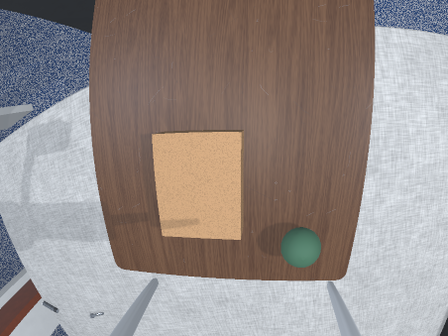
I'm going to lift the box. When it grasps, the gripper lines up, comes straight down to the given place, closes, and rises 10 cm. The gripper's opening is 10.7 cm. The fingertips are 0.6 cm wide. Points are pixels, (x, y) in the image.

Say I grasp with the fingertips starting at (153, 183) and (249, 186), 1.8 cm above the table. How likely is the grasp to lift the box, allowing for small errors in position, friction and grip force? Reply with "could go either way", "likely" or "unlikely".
likely
